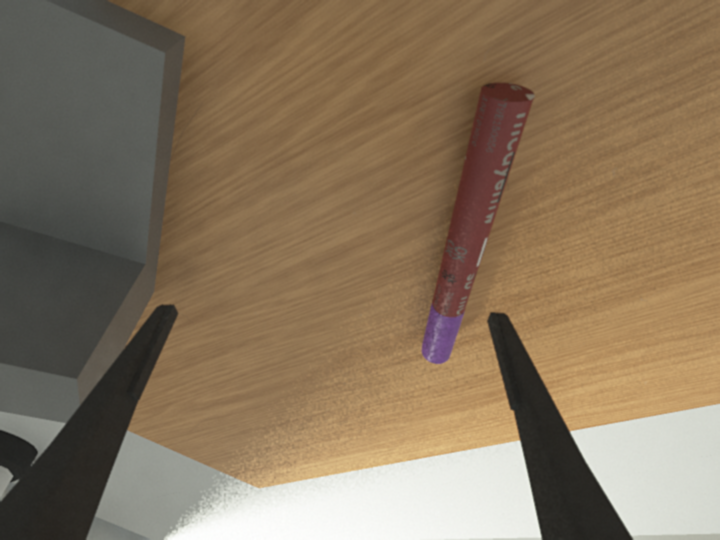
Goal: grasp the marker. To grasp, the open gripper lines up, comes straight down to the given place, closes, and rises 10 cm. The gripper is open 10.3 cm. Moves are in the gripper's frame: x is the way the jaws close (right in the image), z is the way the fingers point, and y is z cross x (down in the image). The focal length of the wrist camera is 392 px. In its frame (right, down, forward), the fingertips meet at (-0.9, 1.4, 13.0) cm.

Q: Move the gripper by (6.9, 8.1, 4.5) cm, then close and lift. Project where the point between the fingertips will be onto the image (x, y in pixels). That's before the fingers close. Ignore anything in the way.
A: (468, 345)

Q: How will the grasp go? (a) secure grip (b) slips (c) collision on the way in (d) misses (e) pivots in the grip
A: a

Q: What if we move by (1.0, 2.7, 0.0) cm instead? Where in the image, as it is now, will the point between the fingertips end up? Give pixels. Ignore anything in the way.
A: (360, 357)

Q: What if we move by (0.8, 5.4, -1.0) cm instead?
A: (355, 415)
